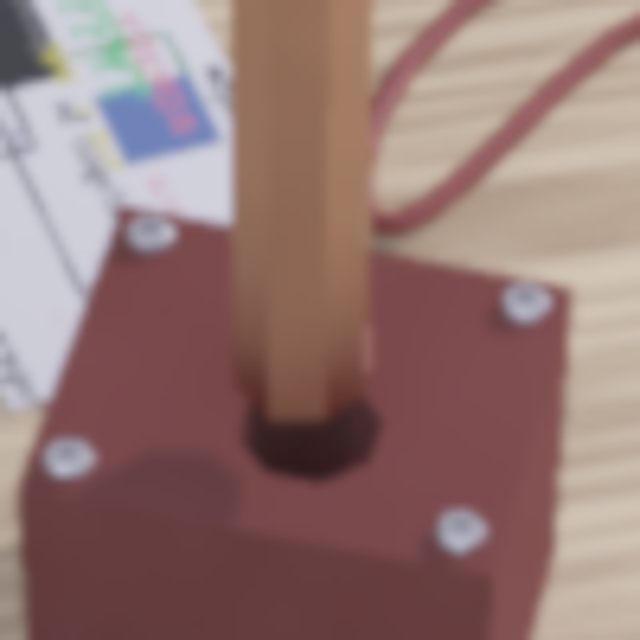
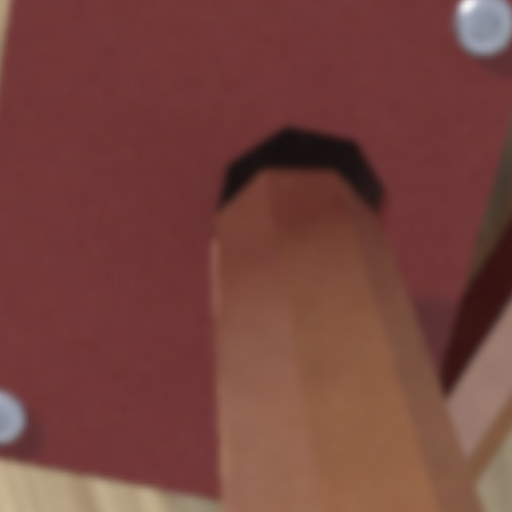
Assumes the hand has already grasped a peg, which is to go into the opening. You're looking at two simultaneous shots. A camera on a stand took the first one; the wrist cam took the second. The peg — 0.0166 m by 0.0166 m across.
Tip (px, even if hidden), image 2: [295, 251]
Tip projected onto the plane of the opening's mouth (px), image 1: [300, 422]
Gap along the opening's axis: 9.0 mm

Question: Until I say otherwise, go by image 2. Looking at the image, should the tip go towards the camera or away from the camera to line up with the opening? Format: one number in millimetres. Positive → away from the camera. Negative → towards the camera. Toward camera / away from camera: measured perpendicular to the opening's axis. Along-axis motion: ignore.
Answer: -1.0

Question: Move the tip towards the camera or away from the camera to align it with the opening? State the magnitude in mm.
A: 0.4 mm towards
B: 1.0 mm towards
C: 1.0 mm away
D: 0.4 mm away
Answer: B
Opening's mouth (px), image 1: [310, 428]
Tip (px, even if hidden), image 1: [300, 375]
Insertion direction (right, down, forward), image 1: [-0.08, 0.62, 0.78]
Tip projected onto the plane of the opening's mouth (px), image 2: [290, 227]
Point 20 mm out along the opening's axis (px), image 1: [310, 322]
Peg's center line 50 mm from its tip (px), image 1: [302, 90]
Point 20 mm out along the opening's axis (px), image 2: [313, 271]
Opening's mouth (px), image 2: [301, 215]
